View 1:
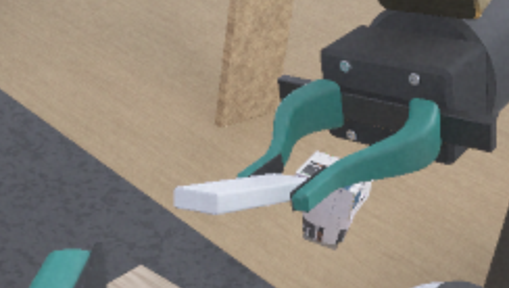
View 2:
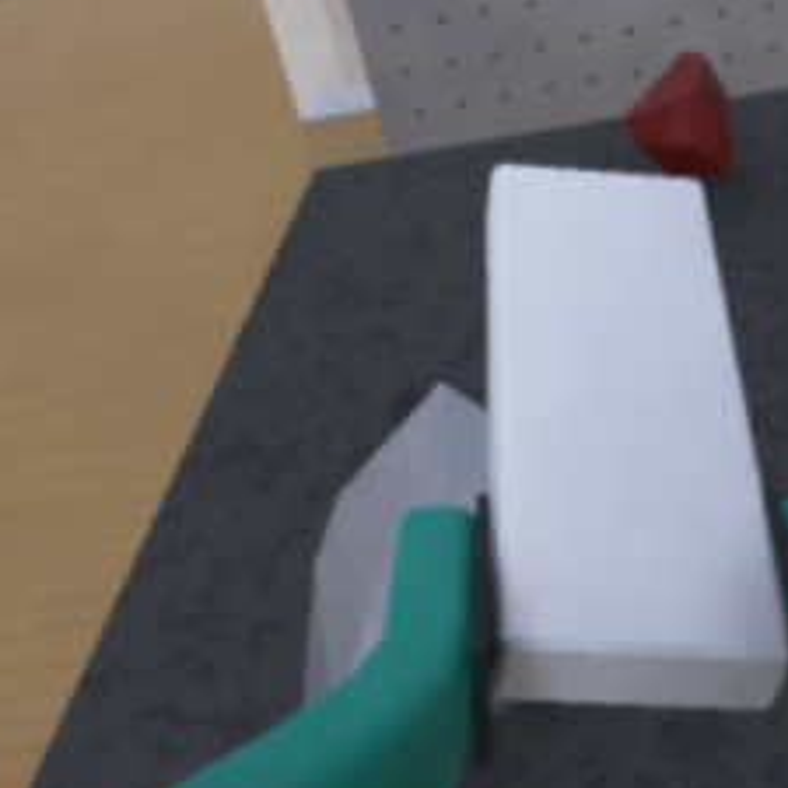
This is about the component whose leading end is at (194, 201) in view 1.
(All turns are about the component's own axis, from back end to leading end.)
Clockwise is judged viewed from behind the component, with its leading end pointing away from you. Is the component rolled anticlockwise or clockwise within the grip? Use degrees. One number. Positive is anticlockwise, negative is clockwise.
-7.1
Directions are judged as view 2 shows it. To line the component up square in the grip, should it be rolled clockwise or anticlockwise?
anticlockwise
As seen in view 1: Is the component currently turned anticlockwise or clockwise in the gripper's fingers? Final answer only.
anticlockwise
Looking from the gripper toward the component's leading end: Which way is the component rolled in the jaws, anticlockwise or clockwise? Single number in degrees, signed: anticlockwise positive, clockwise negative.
-7.1
